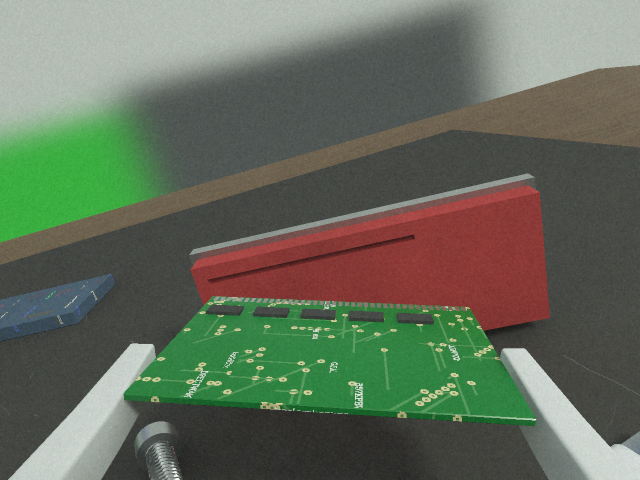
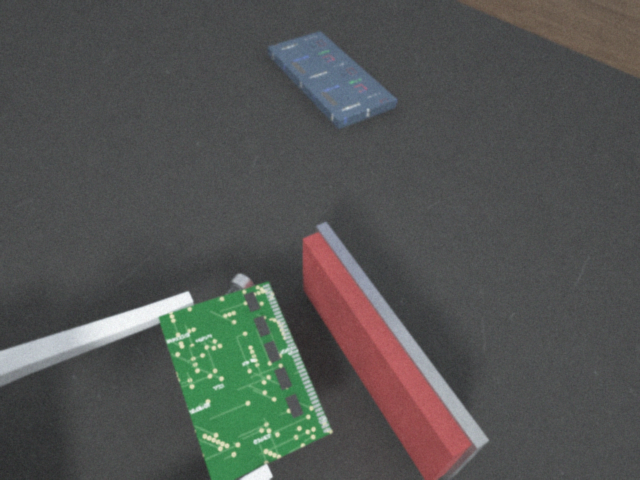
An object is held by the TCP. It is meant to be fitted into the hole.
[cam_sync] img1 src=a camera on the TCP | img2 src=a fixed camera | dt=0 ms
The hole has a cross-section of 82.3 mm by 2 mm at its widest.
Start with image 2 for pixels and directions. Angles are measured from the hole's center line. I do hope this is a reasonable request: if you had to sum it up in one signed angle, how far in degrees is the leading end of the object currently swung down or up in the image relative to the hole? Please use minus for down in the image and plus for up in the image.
-5.4°
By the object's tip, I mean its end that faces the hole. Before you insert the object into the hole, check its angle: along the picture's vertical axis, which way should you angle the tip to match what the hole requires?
Up
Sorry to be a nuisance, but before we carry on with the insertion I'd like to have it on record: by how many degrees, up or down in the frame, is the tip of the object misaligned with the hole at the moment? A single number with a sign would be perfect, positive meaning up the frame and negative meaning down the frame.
-5.4°
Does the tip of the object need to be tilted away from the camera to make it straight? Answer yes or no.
no
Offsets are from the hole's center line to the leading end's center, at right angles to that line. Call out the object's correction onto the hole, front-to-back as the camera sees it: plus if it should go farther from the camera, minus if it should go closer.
+0.7 mm
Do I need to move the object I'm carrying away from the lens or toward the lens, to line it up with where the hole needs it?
I need to move it away from the lens.
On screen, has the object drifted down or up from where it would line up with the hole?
Down
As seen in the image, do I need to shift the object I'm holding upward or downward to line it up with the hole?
upward
